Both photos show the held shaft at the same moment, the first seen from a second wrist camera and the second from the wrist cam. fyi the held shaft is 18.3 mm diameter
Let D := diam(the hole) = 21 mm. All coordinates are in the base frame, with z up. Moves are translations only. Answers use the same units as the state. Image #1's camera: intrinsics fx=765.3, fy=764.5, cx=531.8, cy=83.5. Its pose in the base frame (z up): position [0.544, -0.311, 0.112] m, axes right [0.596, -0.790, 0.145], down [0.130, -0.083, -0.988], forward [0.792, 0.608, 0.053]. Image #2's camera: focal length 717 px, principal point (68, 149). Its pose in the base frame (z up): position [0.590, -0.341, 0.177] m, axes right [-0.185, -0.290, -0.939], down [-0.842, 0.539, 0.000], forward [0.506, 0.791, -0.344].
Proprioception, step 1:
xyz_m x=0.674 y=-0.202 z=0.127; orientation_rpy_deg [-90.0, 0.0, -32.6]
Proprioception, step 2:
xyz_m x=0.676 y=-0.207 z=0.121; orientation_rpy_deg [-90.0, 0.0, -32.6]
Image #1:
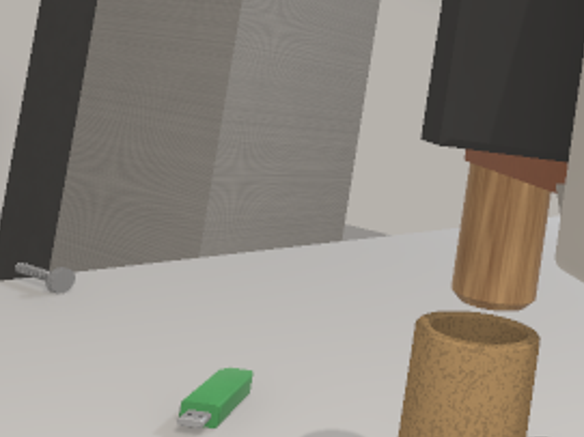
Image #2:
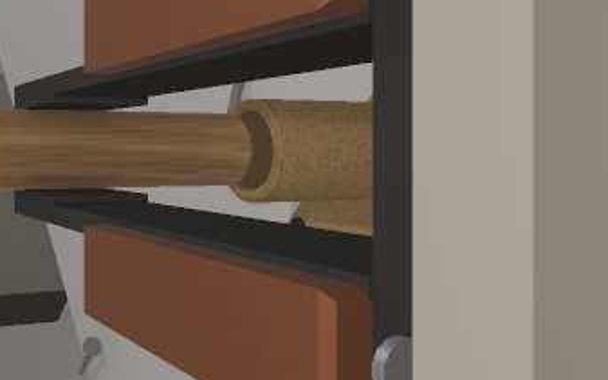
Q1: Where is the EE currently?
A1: x=0.676 y=-0.207 z=0.121
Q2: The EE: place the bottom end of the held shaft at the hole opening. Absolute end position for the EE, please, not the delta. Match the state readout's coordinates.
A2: x=0.679 y=-0.202 z=0.114
